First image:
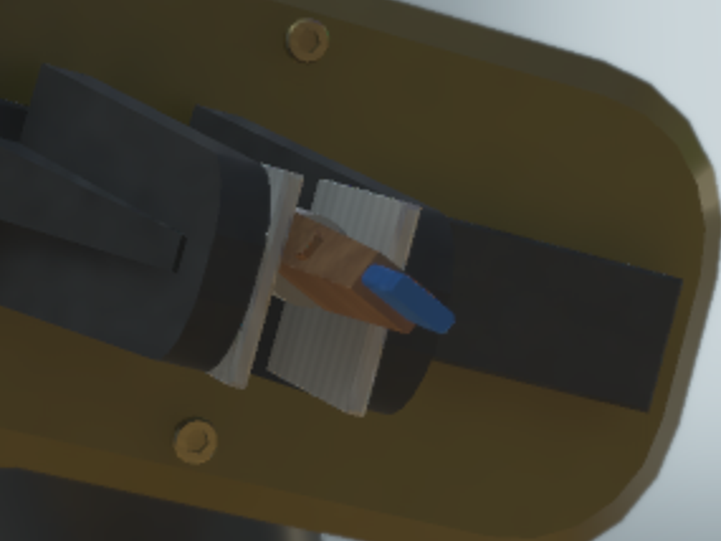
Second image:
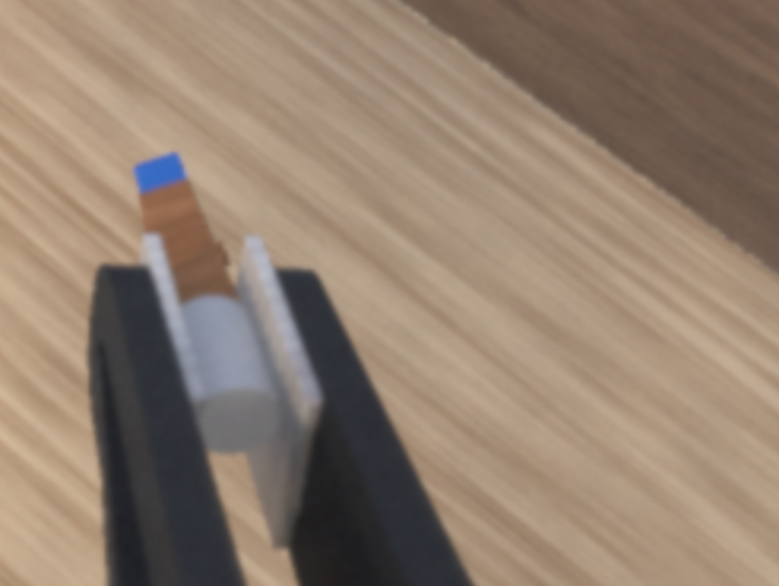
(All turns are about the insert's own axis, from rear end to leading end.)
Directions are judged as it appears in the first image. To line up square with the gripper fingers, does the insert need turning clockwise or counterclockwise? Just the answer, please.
counterclockwise
